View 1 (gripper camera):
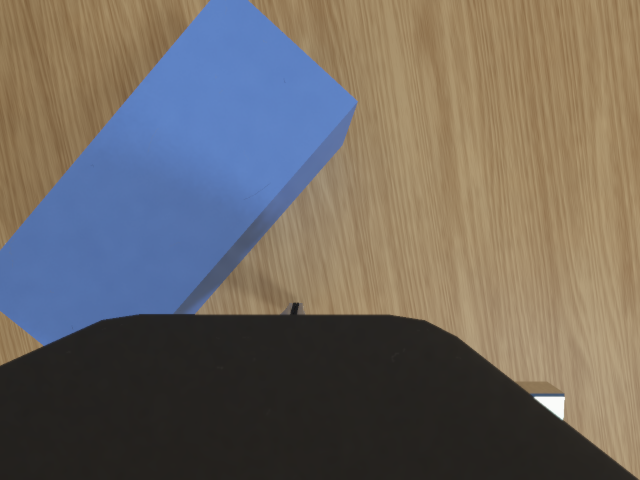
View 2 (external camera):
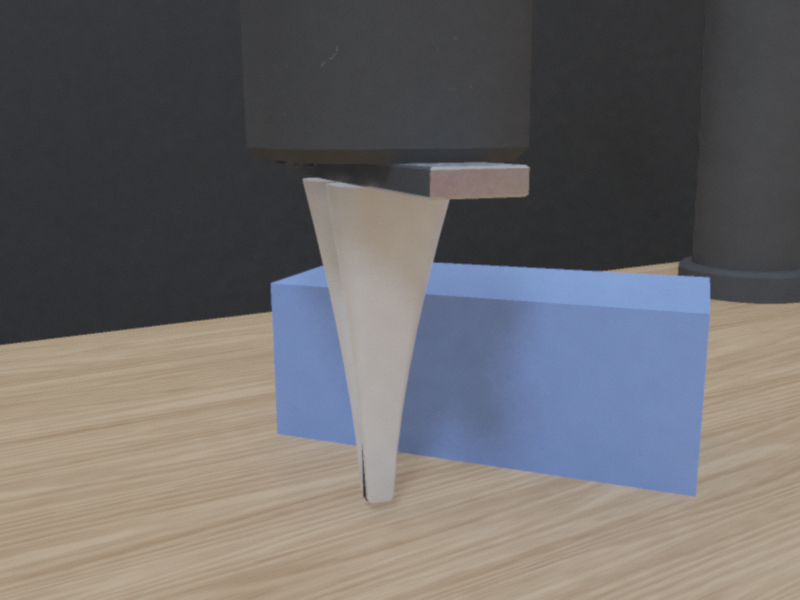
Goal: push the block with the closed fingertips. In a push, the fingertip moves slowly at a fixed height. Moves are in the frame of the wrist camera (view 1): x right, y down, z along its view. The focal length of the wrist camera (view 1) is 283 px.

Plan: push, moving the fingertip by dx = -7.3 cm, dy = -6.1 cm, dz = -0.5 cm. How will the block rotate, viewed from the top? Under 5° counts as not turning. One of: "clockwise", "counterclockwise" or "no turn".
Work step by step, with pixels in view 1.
The push goes from (296, 309) to (162, 201).
In view 1, it goes mostly left.
The center of mass is at (195, 200). Projected to the push's height, it's at (214, 204).
The push's line passes below the center of mass.
Pushing left, below the center of mass, turns it clockwise.
Answer: clockwise
